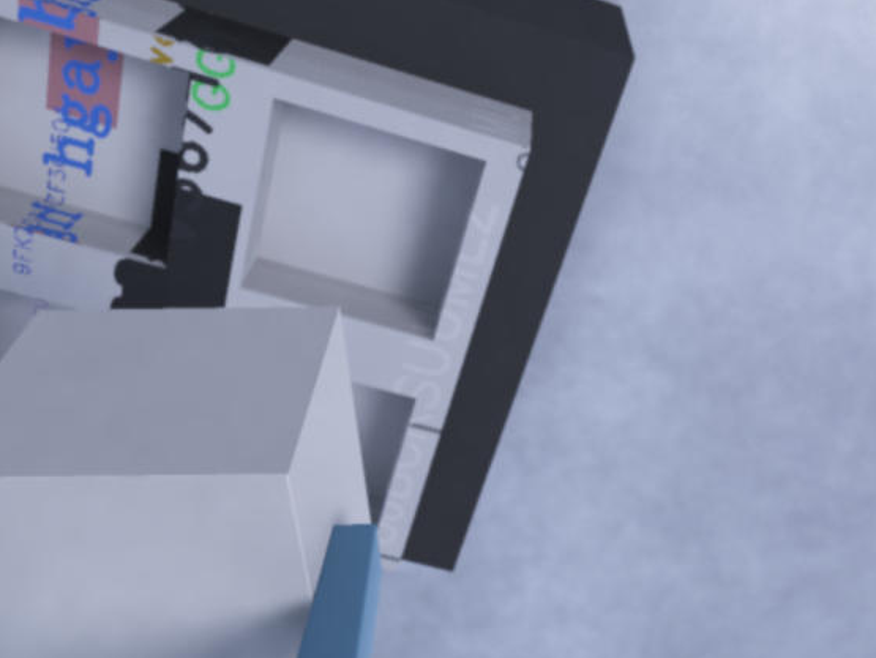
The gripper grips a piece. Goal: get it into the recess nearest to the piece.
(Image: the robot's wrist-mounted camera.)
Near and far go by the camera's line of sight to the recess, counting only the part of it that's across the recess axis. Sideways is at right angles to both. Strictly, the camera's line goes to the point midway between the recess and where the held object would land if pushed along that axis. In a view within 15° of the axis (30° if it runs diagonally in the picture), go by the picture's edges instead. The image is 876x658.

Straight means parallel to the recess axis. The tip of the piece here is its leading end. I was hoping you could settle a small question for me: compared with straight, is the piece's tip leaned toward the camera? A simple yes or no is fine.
Yes
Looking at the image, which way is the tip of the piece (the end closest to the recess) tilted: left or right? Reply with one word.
left
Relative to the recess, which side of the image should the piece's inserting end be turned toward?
Right
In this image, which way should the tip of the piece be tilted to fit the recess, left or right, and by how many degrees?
Right, 2 degrees
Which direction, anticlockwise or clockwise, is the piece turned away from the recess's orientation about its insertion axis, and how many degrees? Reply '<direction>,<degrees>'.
anticlockwise,18
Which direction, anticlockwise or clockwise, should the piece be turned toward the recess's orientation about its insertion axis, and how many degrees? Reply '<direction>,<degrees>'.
clockwise,18
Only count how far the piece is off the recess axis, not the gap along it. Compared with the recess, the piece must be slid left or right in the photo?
Right
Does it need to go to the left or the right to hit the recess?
right
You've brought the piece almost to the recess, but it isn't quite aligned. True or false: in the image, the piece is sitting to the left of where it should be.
True
